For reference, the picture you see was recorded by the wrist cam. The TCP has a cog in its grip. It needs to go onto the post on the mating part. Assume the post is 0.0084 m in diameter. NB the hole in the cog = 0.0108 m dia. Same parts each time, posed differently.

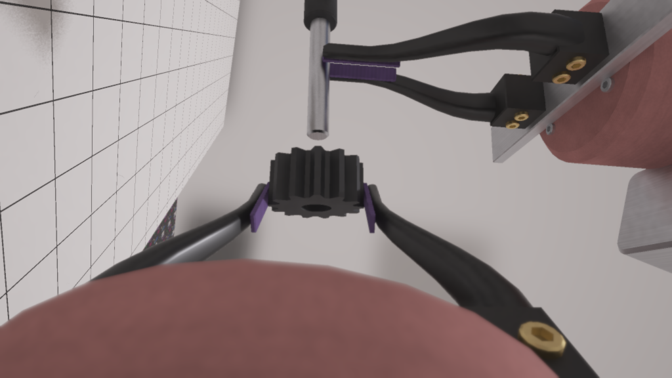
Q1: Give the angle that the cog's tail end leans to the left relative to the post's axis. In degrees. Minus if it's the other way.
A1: 0.0

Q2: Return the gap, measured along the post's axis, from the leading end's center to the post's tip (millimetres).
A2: 11.2 mm

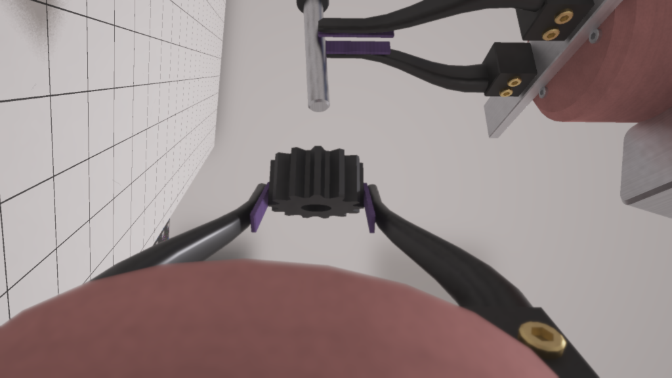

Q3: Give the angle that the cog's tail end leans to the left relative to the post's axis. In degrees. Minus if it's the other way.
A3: 4.1

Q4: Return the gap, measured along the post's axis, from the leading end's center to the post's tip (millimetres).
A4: 22.2 mm

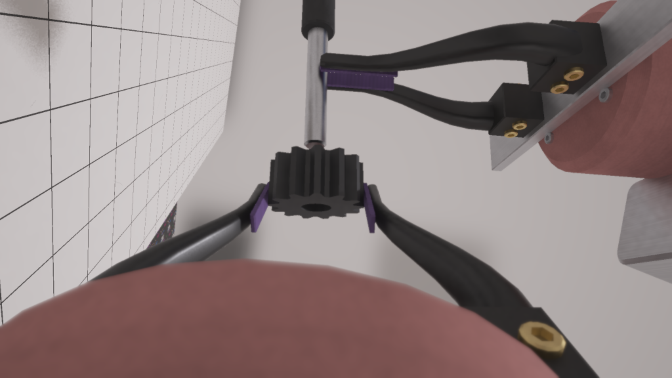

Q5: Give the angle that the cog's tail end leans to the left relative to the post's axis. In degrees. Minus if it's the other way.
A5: 0.0

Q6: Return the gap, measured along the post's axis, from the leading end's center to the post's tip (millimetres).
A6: 7.3 mm

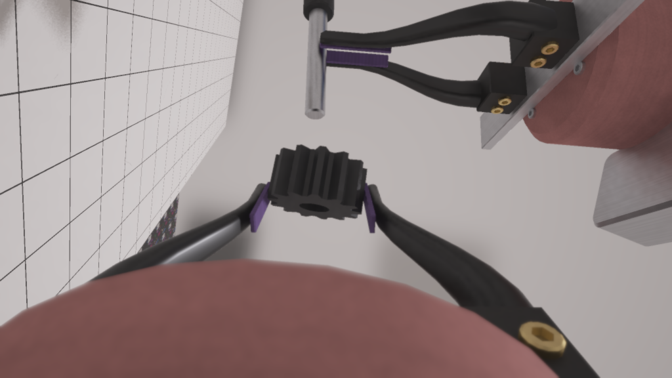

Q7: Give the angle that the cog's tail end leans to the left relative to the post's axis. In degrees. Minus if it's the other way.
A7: 7.4

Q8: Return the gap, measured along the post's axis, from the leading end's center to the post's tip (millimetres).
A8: 24.7 mm

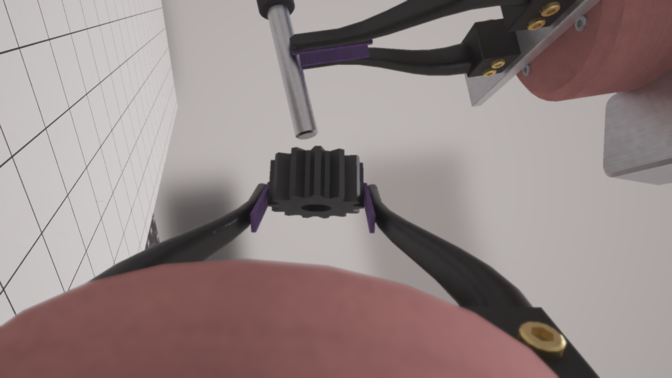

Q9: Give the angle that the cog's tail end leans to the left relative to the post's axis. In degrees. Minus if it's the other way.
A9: 13.8

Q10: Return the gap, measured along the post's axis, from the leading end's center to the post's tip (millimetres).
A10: 10.7 mm

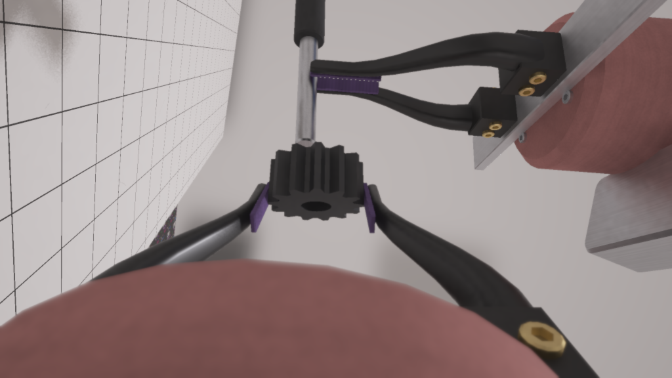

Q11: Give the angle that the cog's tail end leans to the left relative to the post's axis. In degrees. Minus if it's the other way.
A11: 0.2

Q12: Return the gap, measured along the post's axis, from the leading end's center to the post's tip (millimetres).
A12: 13.4 mm

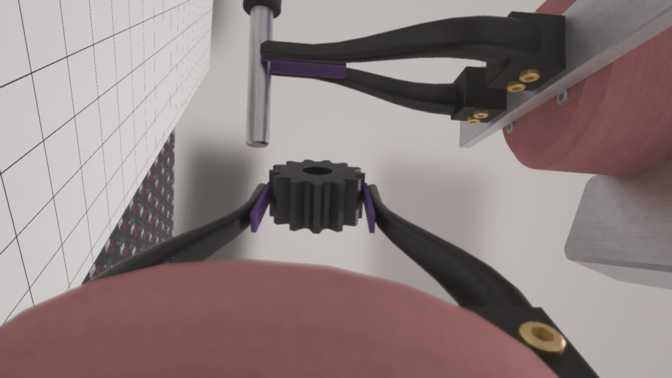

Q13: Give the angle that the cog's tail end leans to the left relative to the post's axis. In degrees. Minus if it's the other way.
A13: -0.9

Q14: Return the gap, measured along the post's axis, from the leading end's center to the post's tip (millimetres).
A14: 9.0 mm

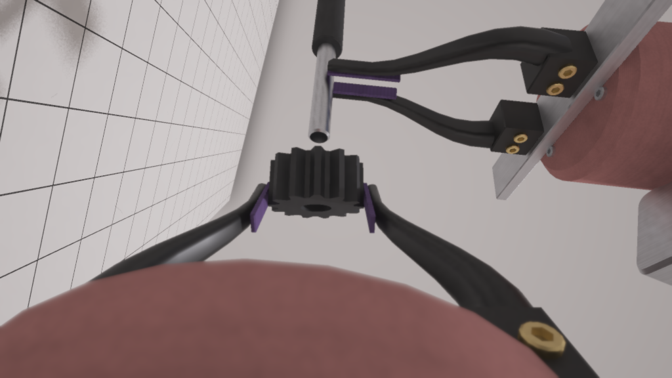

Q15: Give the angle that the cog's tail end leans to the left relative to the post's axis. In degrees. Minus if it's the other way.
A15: -3.7

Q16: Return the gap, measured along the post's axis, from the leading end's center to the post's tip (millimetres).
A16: 11.5 mm
